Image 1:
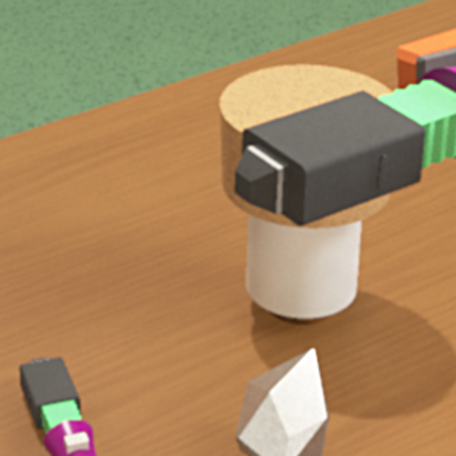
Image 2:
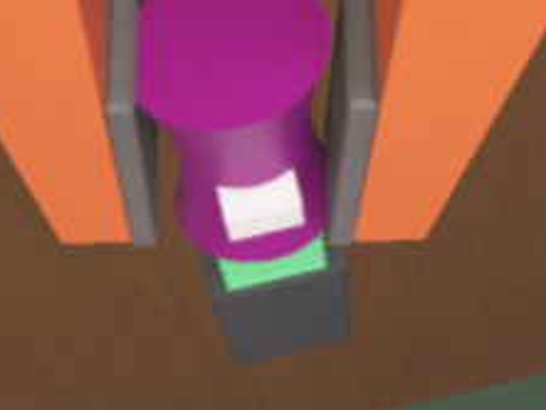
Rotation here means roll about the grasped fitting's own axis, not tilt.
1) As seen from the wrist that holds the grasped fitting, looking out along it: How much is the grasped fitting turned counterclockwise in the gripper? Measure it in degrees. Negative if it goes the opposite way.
+11.7
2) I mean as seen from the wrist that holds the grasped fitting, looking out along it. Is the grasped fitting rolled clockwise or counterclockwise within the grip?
counterclockwise
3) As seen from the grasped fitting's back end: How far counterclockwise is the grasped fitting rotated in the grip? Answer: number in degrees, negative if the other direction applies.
+11.7
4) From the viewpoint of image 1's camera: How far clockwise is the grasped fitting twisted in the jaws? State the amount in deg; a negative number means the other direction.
+11.7
